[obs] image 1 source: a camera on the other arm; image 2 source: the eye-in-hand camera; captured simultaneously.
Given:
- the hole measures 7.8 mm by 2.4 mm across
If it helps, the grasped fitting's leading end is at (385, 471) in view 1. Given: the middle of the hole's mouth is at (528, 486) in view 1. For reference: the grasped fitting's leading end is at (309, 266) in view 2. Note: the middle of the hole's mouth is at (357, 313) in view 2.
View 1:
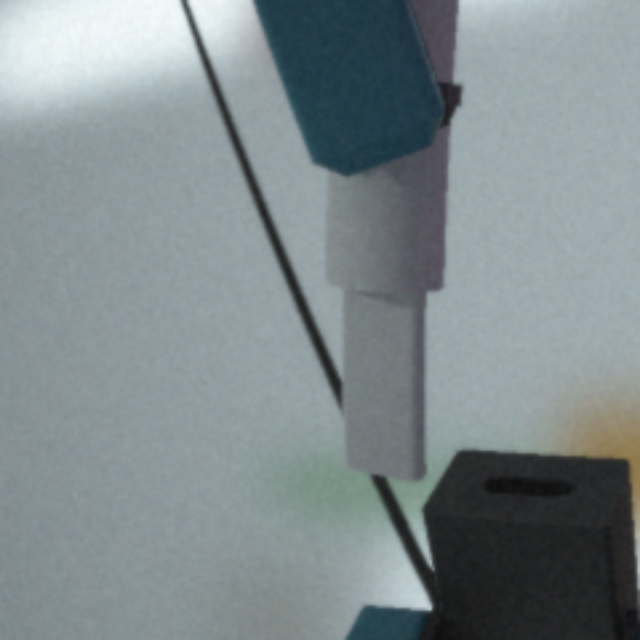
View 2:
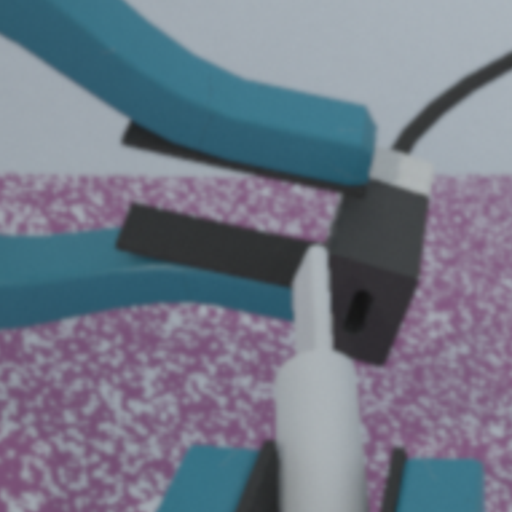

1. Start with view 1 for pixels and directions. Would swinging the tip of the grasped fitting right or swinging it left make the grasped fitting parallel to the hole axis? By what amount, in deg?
Right, 7.8°

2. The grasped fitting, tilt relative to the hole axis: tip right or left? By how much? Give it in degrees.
Left, 7.8°

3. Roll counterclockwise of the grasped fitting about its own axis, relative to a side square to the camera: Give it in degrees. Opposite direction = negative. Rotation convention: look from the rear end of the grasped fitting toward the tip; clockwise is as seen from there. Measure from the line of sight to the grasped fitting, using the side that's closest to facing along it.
-29.1

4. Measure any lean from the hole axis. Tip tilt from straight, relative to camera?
10.2° toward the camera.

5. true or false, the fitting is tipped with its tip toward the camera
true

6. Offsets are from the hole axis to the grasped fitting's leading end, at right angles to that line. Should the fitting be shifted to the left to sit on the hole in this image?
No

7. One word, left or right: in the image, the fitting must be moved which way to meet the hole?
right

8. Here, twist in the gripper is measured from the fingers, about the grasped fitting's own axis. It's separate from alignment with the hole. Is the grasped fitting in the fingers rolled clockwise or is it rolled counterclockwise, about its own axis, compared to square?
Clockwise

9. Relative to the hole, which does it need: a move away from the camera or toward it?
away

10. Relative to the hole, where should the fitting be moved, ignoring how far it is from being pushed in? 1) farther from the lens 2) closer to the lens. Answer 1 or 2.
1

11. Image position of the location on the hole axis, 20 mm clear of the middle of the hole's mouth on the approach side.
(505, 271)

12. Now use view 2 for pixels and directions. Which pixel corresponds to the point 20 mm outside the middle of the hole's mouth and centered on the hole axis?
(334, 439)

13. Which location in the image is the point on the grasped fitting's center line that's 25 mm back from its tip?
(320, 459)

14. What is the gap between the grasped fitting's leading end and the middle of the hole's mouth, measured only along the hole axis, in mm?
5 mm

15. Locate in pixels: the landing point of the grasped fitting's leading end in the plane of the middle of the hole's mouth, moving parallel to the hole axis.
(317, 238)

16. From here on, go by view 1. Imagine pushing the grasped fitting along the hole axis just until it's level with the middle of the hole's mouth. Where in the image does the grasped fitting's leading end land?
(395, 523)
